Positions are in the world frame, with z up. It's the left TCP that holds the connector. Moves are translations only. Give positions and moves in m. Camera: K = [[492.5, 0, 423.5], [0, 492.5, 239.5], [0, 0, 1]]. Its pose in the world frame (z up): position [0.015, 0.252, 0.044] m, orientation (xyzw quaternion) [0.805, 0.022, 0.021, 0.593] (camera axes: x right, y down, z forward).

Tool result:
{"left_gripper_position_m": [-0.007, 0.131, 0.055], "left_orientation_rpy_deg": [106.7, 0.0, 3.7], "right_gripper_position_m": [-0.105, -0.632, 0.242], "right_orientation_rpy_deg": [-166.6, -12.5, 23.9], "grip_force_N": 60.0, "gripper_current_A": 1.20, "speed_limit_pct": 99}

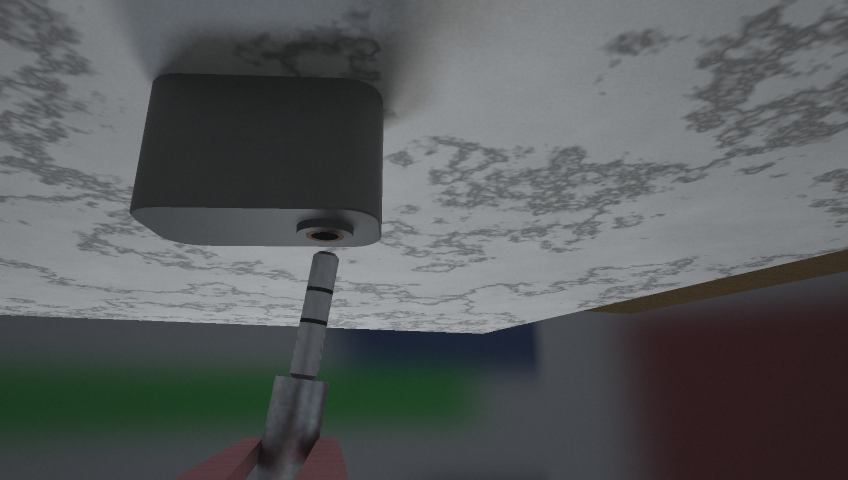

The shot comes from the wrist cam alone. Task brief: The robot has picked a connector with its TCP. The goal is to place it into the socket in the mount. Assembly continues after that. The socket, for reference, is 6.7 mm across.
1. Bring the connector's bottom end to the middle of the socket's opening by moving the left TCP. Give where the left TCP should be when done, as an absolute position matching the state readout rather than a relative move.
[-0.007, 0.133, 0.051]
